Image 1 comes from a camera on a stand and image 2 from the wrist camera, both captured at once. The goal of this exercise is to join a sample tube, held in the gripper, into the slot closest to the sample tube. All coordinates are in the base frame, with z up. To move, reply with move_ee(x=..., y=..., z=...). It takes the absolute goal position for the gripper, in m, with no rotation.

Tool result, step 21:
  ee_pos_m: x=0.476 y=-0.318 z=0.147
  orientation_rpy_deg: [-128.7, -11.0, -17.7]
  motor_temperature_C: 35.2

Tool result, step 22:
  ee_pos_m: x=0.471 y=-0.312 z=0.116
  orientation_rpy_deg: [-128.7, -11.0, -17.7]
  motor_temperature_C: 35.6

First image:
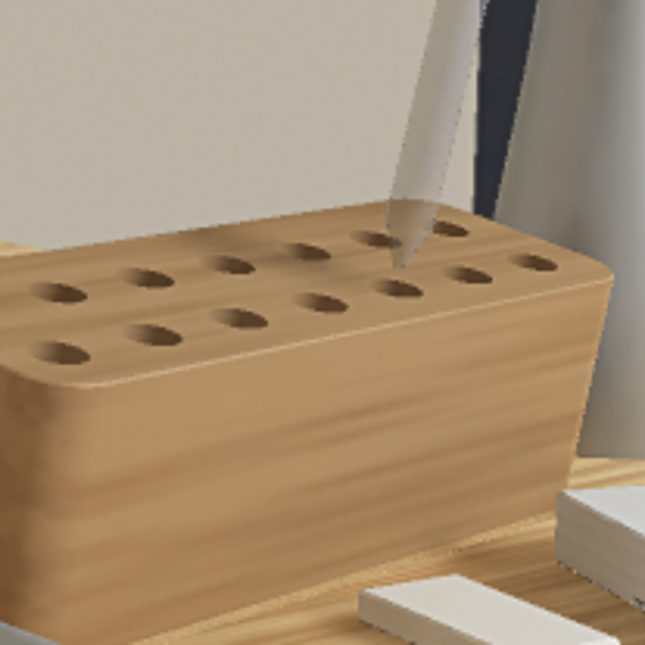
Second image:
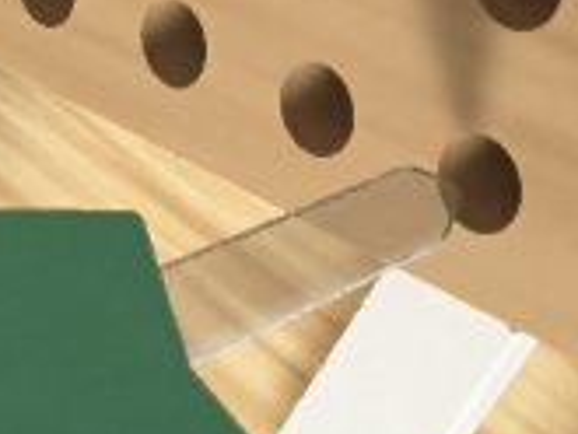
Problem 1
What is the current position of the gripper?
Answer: x=0.471 y=-0.312 z=0.116
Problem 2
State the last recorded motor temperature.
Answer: 35.6 C
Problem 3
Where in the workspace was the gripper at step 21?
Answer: x=0.476 y=-0.318 z=0.147
